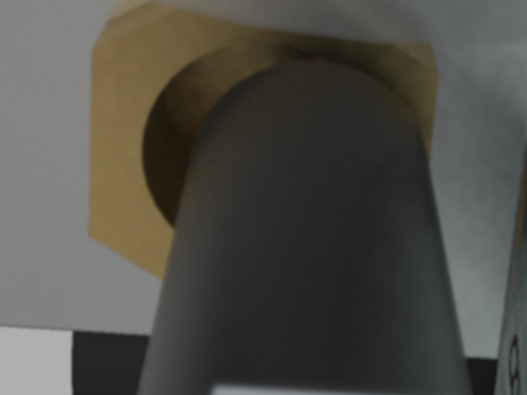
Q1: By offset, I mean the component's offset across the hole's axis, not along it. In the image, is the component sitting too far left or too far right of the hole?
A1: Right
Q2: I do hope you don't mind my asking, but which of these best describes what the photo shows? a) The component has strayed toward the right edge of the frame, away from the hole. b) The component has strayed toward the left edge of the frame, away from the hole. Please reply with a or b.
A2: a
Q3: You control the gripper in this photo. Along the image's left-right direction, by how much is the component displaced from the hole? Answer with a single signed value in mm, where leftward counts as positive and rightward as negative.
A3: -5.5 mm
